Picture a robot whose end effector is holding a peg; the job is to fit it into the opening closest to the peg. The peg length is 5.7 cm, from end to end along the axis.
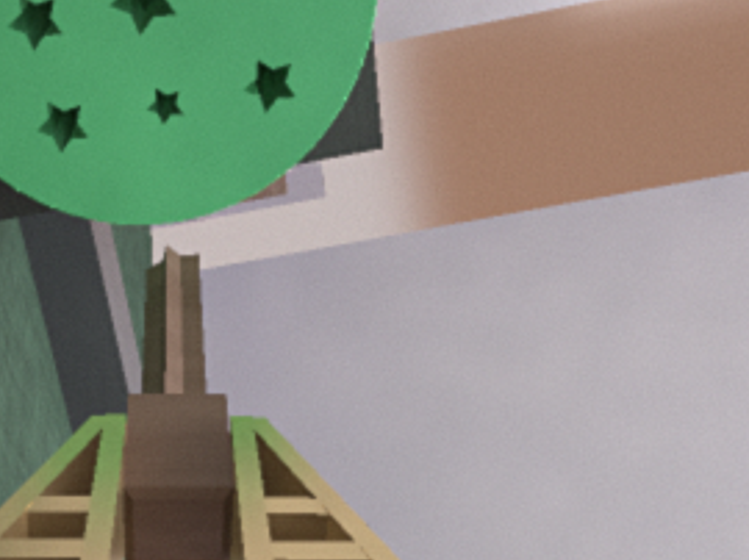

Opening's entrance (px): (165, 105)
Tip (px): (175, 267)
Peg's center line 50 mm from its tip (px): (177, 489)
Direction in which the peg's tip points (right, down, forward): [-0.01, -0.57, 0.82]
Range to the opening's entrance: 22.6 cm
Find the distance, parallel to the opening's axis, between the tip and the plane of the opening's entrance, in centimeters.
Hard to tell when looking along the axis: roughly 7.3 to 9.7 cm. A side view would settle it.
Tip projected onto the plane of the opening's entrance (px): (176, 110)
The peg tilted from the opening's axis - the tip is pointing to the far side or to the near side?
Near side
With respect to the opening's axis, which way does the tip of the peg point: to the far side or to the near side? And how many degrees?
Near side, 4 degrees
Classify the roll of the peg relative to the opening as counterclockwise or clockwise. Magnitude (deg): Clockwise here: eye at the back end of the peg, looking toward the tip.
Clockwise, 12 degrees
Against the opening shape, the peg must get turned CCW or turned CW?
CCW
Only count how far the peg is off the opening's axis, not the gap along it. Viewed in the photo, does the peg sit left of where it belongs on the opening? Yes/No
No
